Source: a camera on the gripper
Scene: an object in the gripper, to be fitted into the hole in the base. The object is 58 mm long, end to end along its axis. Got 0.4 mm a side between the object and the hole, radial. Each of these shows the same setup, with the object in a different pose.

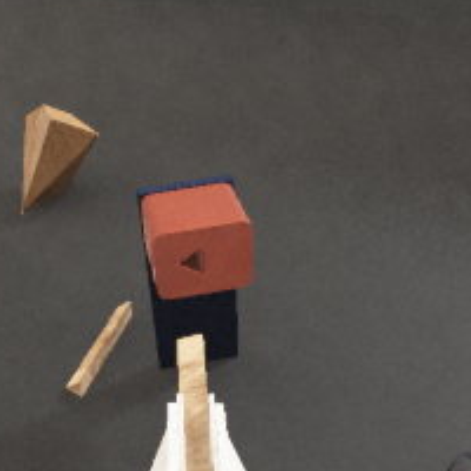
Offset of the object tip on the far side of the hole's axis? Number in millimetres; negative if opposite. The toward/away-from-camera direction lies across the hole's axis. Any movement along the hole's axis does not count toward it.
6

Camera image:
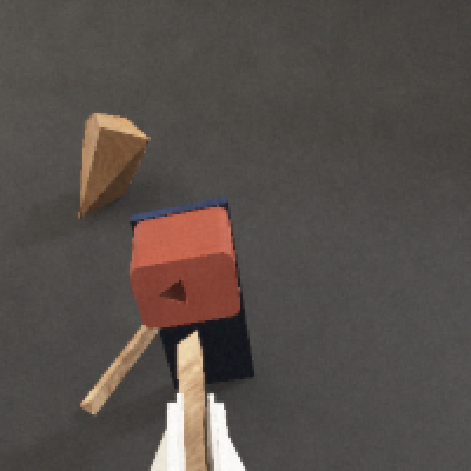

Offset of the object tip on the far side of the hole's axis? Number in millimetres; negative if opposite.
2

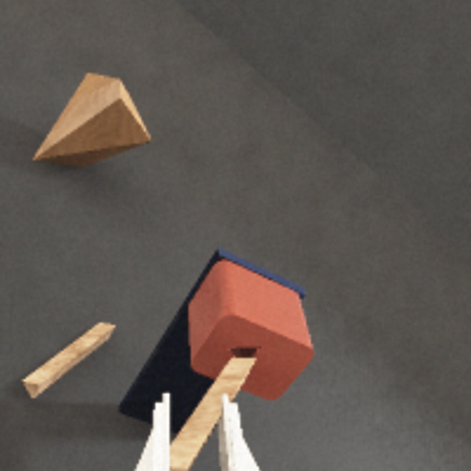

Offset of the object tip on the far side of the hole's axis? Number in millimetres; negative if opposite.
0

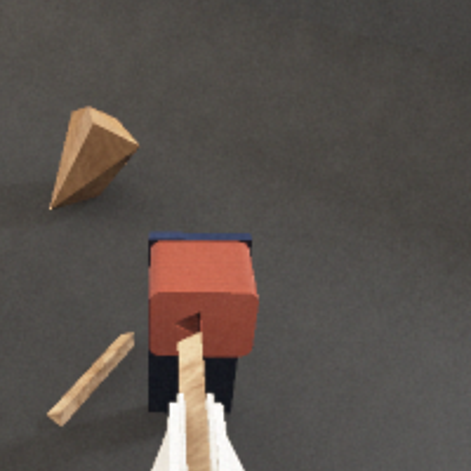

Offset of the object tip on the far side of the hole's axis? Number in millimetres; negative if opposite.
0

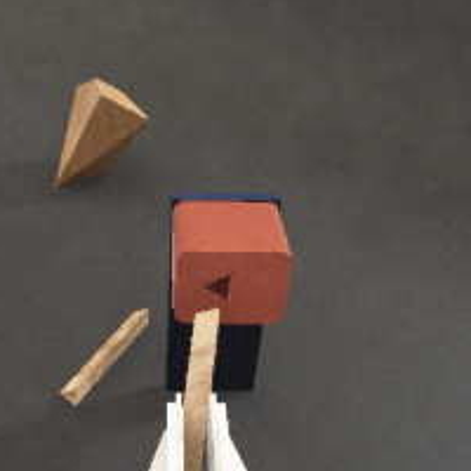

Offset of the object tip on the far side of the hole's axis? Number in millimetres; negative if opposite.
4

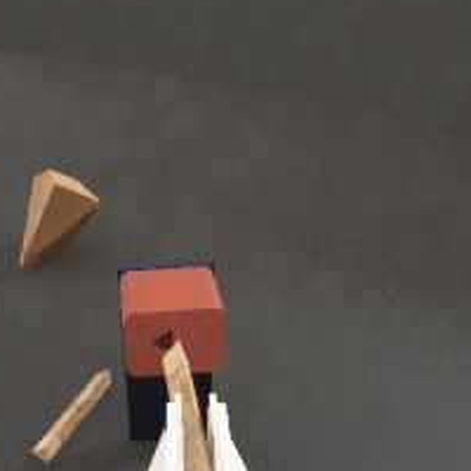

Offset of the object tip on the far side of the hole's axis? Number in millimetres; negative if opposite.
-5

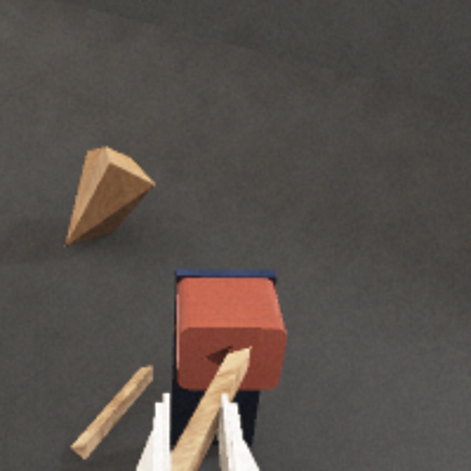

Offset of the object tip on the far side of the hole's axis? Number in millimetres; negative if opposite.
-5
